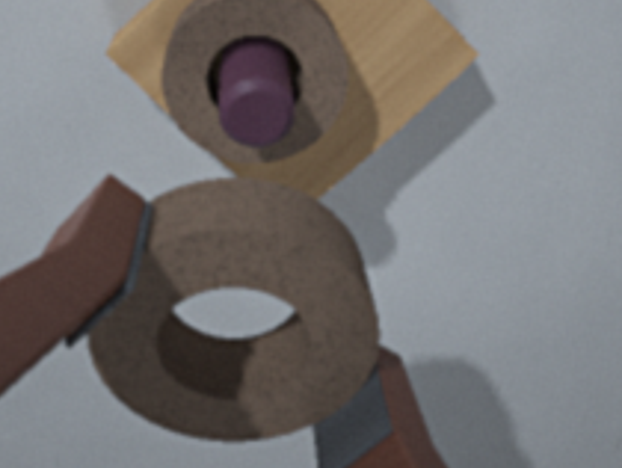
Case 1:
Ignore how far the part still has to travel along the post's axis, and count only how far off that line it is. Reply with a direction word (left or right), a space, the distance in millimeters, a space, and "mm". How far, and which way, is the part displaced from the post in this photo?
left 5.1 mm

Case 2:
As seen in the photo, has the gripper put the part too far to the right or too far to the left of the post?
It has put it too far to the left.

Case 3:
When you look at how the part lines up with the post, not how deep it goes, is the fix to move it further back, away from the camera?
No

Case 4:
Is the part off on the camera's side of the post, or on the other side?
the other side

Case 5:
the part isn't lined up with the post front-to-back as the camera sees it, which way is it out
back, away from the camera
